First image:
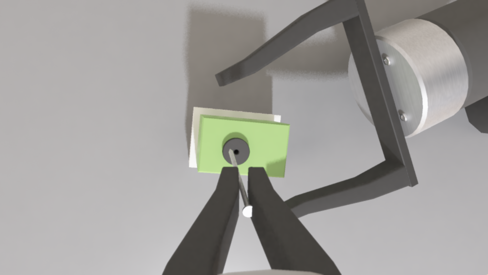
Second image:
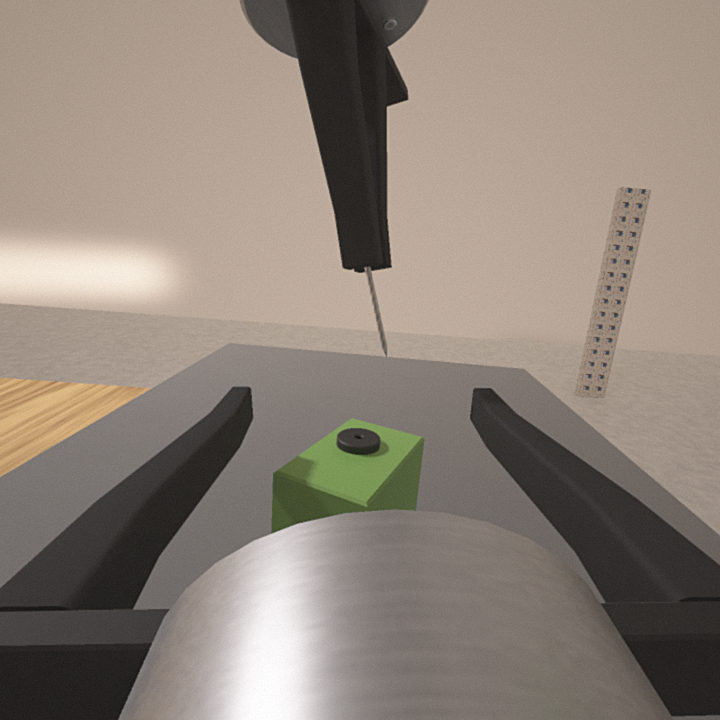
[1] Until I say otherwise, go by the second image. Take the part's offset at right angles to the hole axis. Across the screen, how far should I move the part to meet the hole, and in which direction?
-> 7.6 mm to the left
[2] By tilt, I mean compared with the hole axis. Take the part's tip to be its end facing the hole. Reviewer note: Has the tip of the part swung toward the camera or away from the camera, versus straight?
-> The tip has swung 5° toward the camera.
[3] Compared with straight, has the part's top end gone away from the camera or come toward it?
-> Away
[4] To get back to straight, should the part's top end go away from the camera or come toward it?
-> Toward
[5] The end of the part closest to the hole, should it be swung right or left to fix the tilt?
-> It should be swung left.
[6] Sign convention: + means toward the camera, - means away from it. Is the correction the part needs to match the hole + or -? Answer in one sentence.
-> The correction is +.
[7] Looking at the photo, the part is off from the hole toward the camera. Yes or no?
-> No
